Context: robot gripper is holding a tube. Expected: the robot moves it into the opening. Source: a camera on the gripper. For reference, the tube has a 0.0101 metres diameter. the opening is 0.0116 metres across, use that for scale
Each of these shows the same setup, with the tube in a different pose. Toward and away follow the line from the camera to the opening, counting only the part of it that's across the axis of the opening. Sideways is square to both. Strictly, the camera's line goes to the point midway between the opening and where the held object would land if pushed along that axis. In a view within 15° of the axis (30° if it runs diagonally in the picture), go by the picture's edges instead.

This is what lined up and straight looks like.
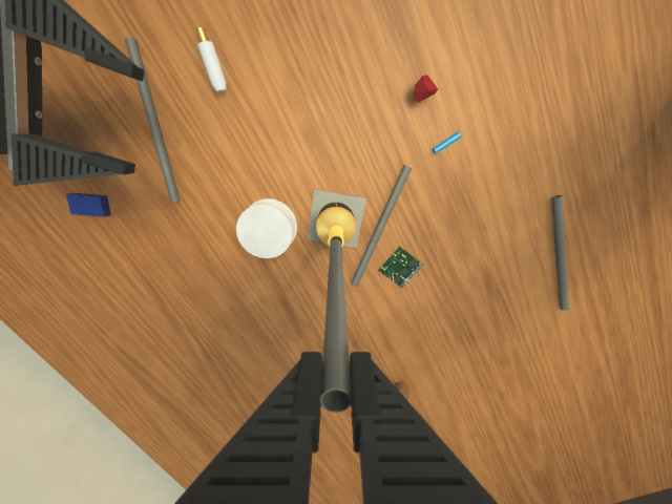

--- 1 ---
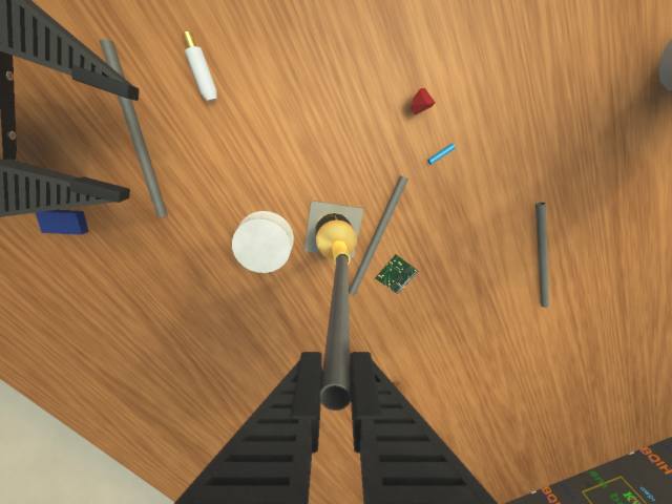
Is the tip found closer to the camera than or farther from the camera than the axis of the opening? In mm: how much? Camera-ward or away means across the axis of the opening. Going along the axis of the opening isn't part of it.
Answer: Closer, 0.1 mm

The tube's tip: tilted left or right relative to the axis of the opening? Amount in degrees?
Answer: Right, 5 deg

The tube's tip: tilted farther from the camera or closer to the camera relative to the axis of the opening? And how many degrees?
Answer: Farther, 9 deg
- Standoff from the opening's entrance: 1.7 mm

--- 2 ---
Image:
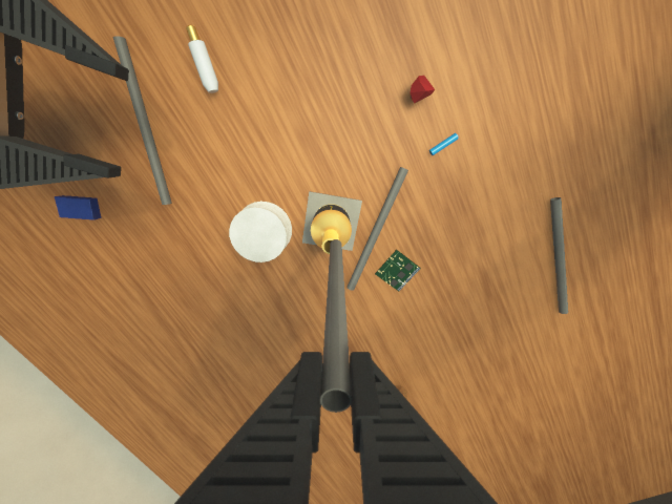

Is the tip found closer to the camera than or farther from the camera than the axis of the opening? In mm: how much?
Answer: Closer, 1.7 mm

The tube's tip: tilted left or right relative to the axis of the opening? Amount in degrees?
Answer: 0 deg

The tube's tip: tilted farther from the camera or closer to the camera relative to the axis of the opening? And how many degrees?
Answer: 0 deg

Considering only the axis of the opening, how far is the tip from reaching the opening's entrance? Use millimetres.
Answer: Hard to tell from this far: about 0 to 16 mm. A closer look would settle it.

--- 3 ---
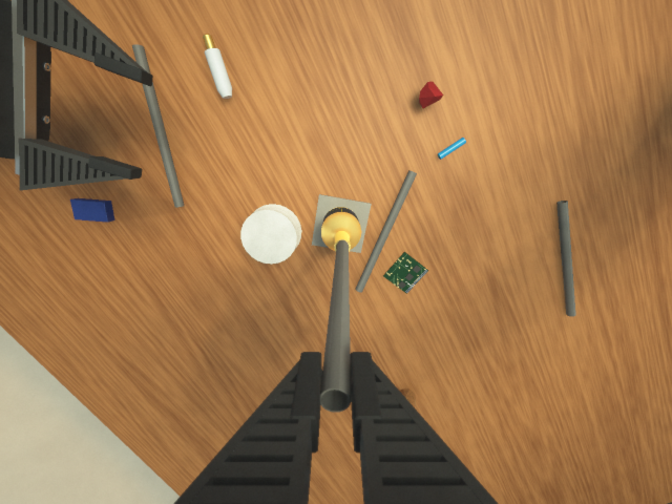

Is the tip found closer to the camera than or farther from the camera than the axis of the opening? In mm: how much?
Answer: Closer, 2.9 mm

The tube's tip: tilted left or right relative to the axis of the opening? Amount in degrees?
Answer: Right, 2 deg

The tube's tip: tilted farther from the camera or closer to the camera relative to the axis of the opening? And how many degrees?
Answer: Closer, 1 deg

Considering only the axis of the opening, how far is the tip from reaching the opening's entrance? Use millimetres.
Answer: Hard to tell from this far: about 0 to 21 mm. A closer look would settle it.

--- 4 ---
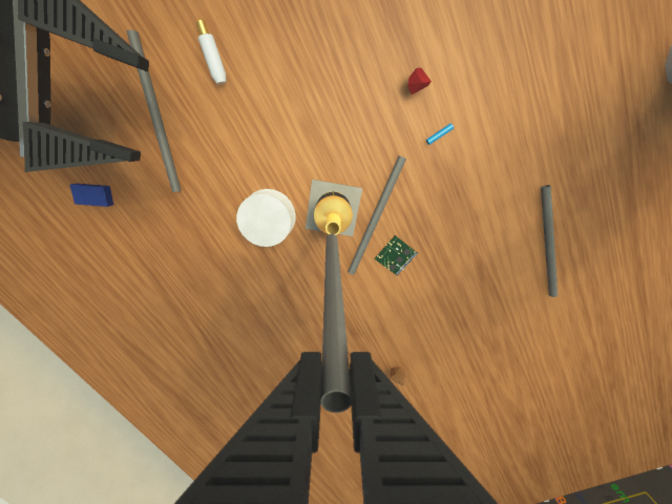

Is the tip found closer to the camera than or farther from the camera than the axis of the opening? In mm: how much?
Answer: Farther, 3.5 mm

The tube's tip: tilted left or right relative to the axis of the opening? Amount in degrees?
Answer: Left, 1 deg

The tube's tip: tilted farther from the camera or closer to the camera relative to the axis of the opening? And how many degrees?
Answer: Closer, 1 deg

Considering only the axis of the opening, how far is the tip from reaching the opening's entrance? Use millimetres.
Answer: Hard to tell from this far: about 13 to 40 mm. A closer look would settle it.

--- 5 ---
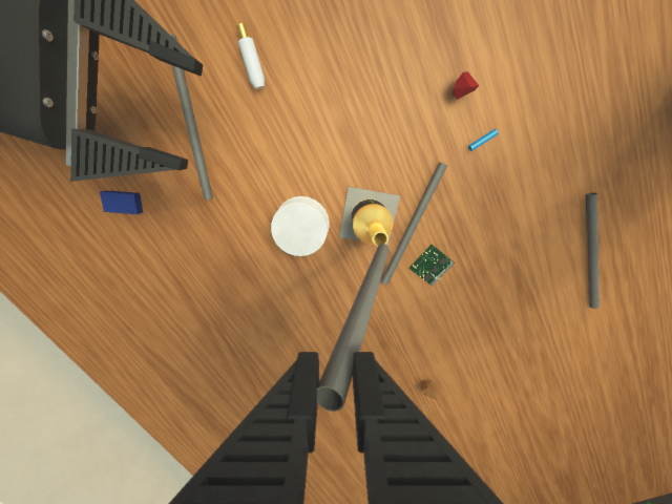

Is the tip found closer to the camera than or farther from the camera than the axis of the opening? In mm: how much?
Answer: Farther, 4.8 mm

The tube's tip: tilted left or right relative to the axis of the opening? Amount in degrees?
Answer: Right, 13 deg

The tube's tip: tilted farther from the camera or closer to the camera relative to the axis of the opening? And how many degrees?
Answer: Farther, 8 deg

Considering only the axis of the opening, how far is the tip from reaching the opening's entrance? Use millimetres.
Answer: Hard to tell from this far: about 4 to 29 mm. A closer look would settle it.

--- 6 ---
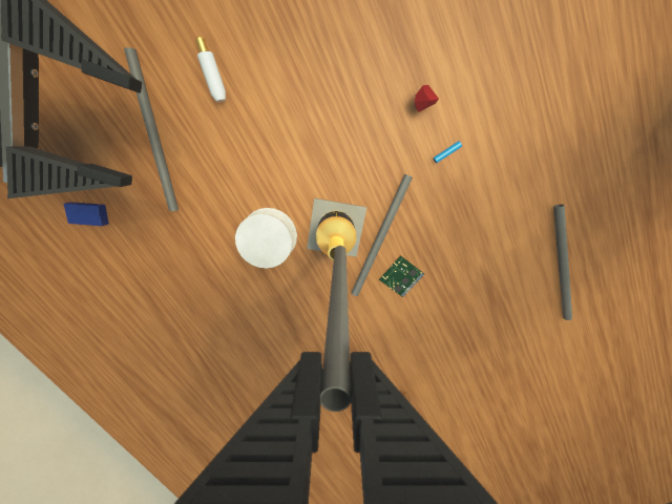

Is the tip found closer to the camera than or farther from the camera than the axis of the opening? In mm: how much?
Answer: Closer, 2.7 mm

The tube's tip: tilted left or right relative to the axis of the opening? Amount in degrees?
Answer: Right, 1 deg

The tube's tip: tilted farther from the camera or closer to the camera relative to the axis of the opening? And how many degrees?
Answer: Farther, 1 deg

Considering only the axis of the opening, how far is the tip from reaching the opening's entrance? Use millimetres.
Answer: Hard to tell from this far: about 0 to 17 mm. A closer look would settle it.

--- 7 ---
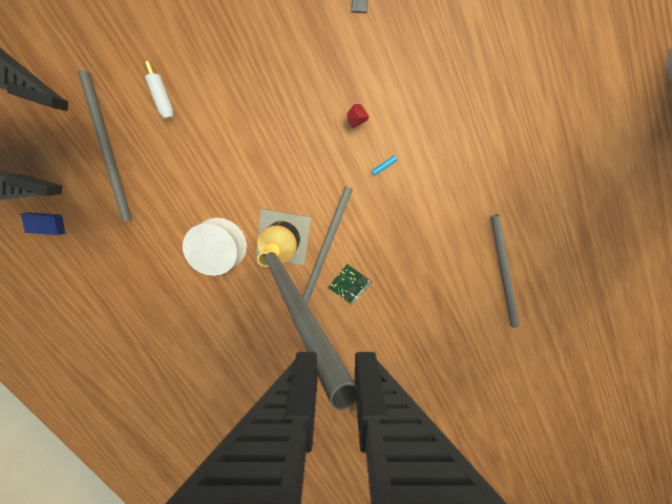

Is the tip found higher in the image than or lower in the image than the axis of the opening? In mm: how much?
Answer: Higher, 8.2 mm

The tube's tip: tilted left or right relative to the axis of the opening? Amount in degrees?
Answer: Left, 21 deg

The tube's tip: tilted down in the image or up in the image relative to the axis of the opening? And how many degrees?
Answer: 0 deg
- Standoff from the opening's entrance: 20.6 mm
